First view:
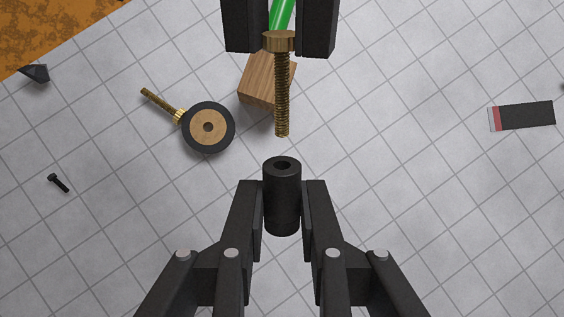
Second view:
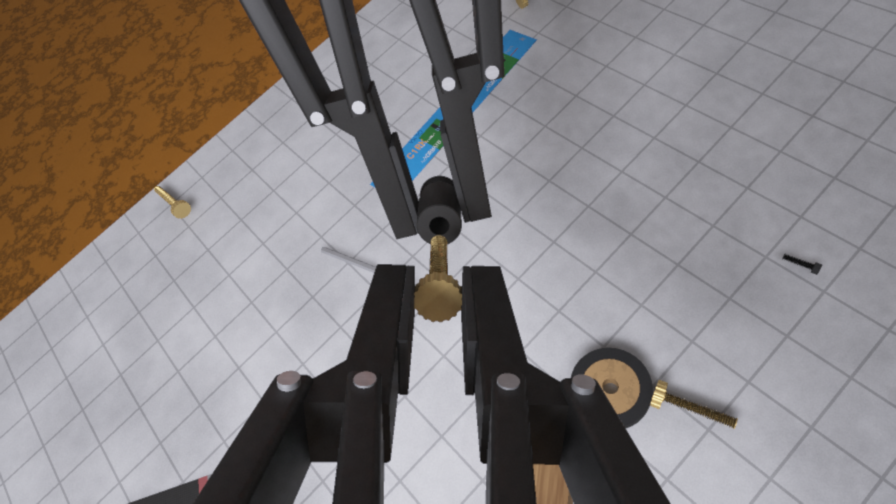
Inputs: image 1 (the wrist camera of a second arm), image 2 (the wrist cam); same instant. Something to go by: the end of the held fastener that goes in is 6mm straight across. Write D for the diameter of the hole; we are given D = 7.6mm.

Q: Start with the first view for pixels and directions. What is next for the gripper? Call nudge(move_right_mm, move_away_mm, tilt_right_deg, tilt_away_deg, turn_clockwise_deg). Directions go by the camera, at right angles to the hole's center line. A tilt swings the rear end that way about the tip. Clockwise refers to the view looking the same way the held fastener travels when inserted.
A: nudge(0.0, 0.0, 0, 0, 0)
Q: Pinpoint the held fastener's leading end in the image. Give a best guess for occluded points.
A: (281, 134)
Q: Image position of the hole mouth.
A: (281, 165)
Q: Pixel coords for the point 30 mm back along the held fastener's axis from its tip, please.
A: (281, 60)
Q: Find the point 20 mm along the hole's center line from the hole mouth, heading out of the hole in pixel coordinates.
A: (281, 122)
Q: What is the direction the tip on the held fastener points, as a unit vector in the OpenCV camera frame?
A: [0.00, 0.86, 0.50]
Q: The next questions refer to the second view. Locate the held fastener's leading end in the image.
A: (439, 242)
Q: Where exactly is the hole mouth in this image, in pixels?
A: (439, 225)
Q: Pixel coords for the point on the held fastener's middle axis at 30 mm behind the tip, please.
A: (438, 285)
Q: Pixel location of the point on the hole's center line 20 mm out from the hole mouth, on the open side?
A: (438, 249)
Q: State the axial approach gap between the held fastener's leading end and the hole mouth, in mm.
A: 14.4 mm
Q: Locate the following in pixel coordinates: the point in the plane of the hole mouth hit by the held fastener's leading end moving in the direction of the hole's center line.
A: (439, 225)
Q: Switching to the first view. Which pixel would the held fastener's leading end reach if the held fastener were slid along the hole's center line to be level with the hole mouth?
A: (281, 165)
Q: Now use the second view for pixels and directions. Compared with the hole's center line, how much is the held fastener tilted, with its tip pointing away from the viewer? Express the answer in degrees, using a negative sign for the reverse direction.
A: 0
